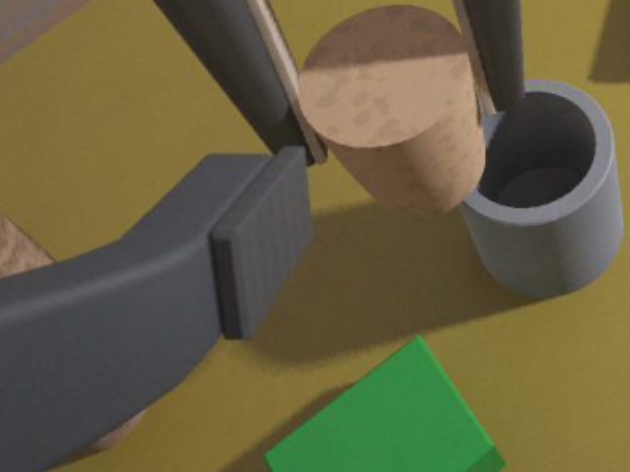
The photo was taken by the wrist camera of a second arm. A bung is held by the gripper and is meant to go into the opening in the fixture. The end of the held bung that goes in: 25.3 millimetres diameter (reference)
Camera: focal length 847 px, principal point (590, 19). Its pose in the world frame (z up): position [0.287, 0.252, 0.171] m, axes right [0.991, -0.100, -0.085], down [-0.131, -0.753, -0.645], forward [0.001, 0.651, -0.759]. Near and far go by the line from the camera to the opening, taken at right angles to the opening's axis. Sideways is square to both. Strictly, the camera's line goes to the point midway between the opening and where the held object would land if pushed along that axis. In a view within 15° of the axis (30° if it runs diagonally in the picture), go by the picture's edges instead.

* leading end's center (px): (425, 161)
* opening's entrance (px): (528, 146)
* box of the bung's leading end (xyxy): [366, 110, 485, 218]
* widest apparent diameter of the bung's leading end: 124 px
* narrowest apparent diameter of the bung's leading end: 102 px
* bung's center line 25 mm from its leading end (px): (391, 87)
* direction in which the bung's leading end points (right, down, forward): [0.07, 0.61, 0.79]
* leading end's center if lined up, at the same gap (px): (524, 131)
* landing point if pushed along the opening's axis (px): (432, 176)

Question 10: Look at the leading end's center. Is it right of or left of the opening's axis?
left

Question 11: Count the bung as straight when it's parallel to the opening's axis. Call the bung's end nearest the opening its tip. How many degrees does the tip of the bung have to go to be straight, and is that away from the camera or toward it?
3°, toward the camera

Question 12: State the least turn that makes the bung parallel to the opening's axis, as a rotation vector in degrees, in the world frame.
[-3, -1, 0]

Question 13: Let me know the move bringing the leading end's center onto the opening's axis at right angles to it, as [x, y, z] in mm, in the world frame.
[18.5, 3.8, 0.0]

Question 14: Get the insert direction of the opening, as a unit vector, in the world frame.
[0.00, 0.00, -1.00]

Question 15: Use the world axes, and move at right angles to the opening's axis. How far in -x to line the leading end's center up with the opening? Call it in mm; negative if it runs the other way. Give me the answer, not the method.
-18.5
